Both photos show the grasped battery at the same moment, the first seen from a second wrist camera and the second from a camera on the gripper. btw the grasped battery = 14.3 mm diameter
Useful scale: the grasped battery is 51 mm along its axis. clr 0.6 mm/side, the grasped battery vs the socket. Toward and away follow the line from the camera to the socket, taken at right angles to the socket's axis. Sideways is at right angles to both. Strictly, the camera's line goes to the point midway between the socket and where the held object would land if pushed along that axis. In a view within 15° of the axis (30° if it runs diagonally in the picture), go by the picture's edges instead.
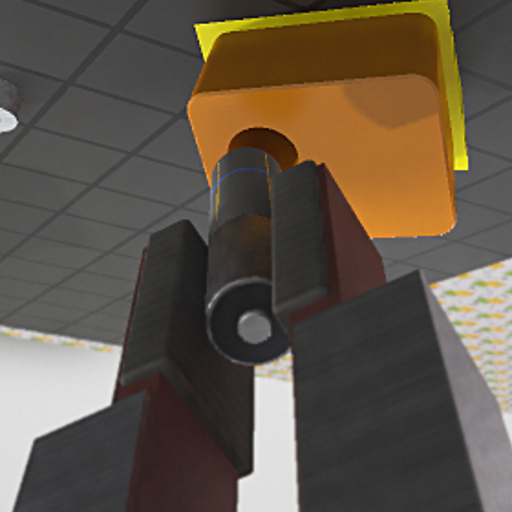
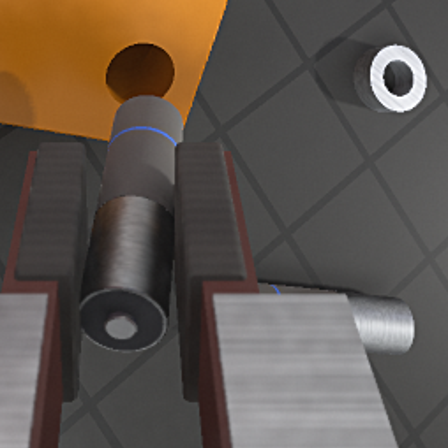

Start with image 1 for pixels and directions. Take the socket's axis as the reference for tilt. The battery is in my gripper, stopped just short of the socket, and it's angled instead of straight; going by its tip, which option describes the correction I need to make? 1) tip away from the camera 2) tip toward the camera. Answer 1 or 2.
2

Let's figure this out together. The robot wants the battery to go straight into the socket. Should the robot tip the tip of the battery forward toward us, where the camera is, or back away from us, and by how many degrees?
Forward toward us, 19 degrees.

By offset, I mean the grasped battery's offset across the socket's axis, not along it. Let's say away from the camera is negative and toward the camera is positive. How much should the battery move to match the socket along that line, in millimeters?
-4.2 mm

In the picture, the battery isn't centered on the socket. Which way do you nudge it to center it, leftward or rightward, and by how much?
Rightward, 1.9 mm

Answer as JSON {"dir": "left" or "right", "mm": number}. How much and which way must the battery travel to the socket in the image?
{"dir": "right", "mm": 1.9}

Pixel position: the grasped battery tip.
[247, 179]

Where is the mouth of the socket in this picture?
[262, 156]

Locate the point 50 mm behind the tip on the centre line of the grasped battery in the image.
[254, 323]

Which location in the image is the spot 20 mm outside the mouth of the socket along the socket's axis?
[245, 220]

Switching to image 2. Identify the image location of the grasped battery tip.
[148, 122]

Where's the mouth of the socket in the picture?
[140, 75]

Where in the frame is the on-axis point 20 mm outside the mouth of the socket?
[163, 118]

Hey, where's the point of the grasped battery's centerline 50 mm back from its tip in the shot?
[121, 321]

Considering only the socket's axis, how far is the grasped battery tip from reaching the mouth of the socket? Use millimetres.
13.3 mm

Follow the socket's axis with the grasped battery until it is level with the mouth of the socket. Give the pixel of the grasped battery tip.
[134, 94]

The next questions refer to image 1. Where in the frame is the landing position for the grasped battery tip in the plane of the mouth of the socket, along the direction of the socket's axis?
[258, 139]
